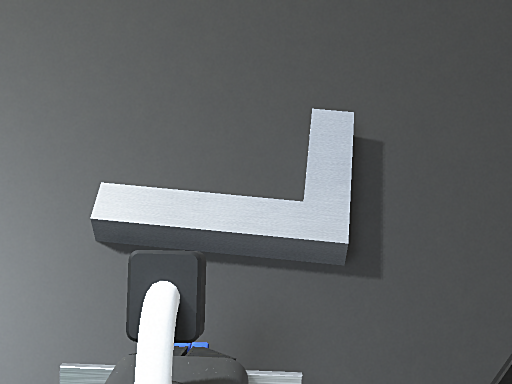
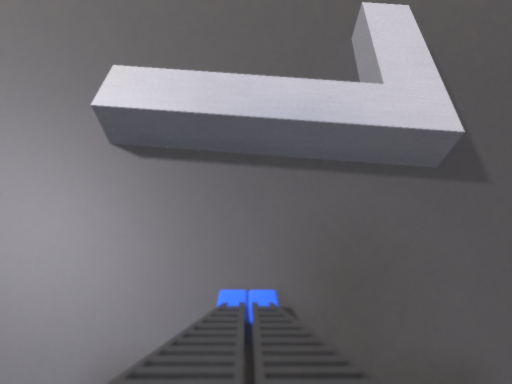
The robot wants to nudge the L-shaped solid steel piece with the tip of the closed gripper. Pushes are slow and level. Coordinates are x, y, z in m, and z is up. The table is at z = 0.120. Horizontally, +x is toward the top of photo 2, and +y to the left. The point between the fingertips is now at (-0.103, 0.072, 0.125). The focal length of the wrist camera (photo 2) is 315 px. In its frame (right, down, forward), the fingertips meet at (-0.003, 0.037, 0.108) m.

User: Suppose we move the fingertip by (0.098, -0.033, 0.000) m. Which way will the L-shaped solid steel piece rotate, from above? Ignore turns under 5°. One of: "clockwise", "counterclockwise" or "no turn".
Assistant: no turn

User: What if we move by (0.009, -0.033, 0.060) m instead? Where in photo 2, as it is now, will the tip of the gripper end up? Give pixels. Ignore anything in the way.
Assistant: (411, 174)

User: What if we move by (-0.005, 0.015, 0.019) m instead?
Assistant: (196, 299)

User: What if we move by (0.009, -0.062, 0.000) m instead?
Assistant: (419, 276)

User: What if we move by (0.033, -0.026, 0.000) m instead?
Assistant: (314, 218)
